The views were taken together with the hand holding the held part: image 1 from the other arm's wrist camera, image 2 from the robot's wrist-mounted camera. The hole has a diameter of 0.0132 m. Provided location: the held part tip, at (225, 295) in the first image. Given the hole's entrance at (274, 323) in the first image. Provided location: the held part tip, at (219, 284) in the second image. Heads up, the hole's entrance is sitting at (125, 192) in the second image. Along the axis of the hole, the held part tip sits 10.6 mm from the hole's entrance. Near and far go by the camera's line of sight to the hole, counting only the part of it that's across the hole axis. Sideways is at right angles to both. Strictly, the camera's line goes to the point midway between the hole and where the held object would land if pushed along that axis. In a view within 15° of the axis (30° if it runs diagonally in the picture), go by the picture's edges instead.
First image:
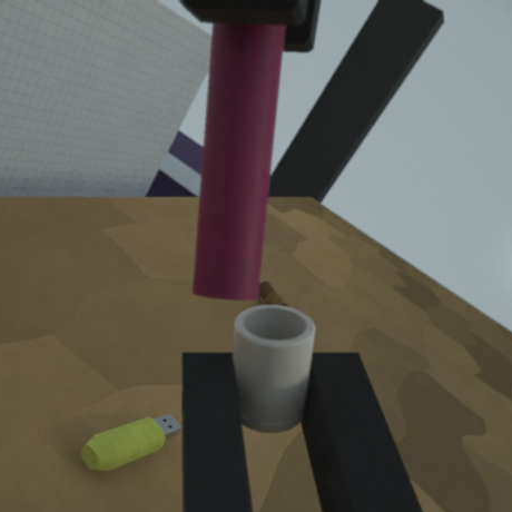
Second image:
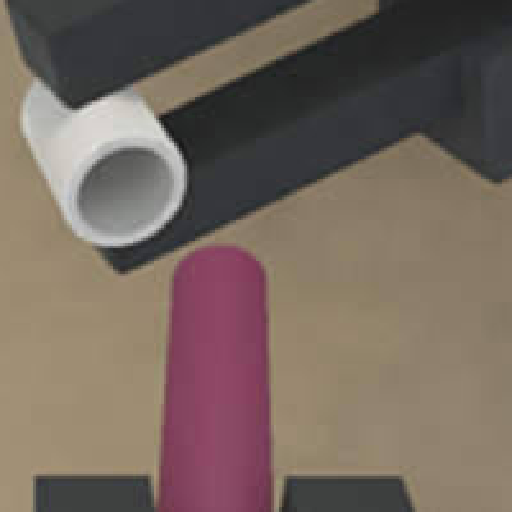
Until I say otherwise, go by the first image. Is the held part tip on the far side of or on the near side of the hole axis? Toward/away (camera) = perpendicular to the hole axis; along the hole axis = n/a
near side

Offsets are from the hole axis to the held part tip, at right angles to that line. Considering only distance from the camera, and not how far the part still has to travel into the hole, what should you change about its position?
Move it farther from the camera

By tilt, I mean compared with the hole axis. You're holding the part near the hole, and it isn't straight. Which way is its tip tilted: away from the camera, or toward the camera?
toward

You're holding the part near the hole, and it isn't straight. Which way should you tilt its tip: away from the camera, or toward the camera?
away
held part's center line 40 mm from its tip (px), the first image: (245, 65)
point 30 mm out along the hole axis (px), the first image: (288, 180)
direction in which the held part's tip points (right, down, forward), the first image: [-0.07, 0.98, 0.20]
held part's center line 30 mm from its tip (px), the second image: (216, 441)
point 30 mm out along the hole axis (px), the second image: (204, 328)
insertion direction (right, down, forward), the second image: [-0.23, -0.65, 0.73]
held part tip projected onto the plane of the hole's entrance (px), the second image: (191, 240)
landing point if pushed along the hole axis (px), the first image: (223, 342)
